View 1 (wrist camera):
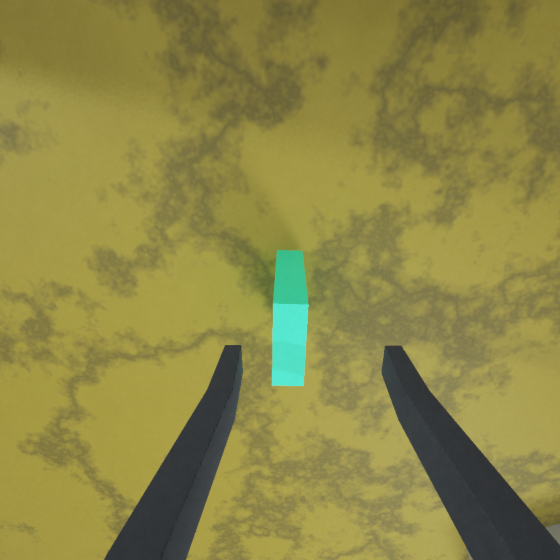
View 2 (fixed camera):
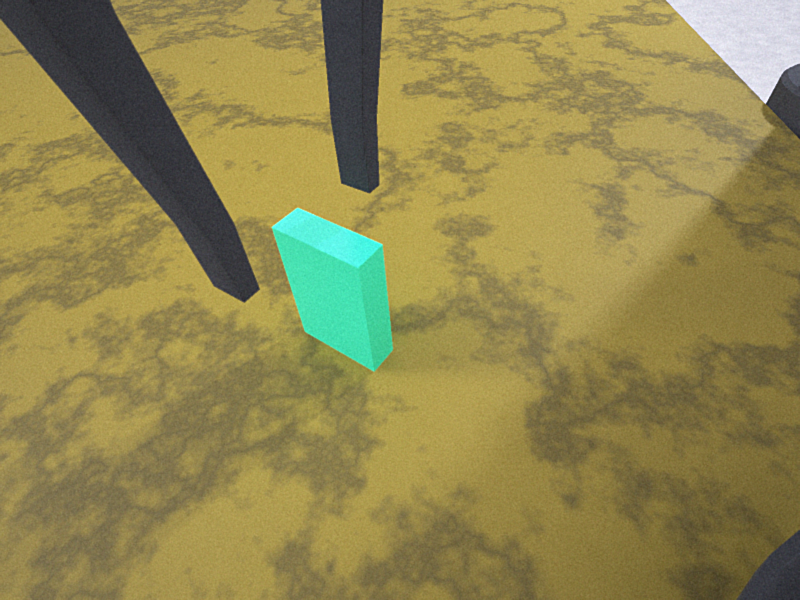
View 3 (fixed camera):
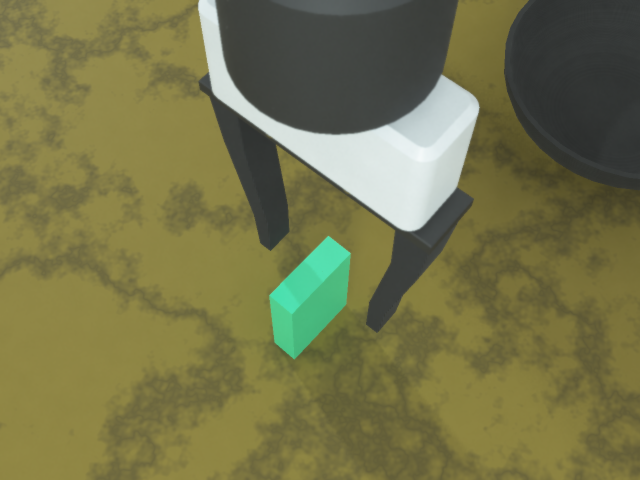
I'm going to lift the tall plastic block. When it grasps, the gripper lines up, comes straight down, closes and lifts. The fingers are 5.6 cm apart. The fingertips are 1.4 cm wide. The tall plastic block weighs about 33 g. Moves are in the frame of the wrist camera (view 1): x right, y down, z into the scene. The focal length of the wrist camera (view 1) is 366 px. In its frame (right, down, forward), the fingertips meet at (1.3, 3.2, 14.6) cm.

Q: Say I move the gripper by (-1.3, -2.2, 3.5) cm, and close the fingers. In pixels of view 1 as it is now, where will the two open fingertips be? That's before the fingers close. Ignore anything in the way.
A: (224, 299) and (337, 299)

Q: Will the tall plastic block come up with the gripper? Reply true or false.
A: true
